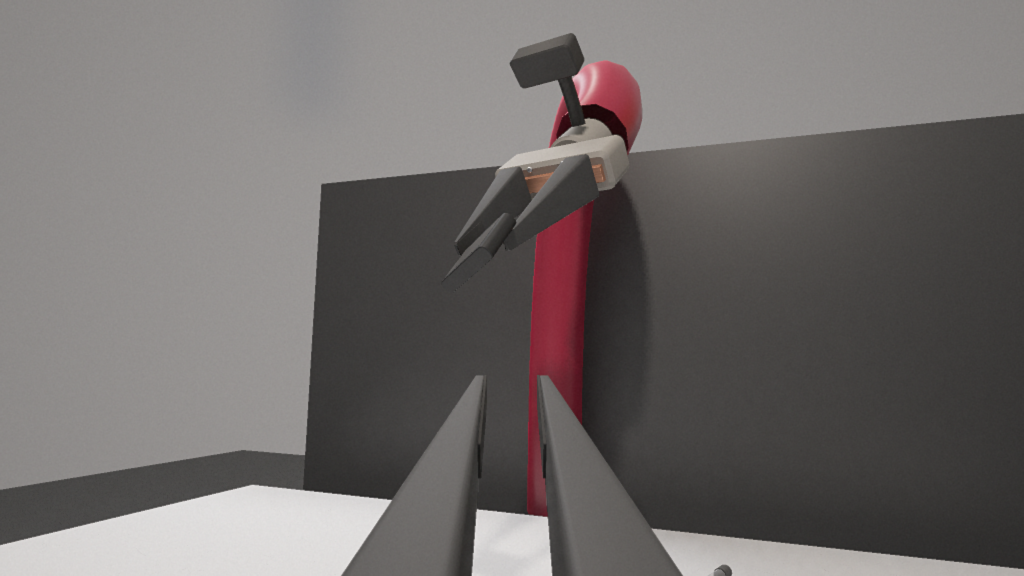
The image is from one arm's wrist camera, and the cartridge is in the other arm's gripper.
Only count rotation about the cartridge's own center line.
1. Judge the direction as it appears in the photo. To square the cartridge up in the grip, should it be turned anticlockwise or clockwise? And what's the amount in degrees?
Clockwise, 29°
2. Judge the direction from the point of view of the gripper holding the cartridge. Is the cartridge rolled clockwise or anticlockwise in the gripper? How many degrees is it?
Clockwise, 29°
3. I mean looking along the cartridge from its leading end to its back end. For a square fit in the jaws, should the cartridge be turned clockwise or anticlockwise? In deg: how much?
Clockwise, 29°
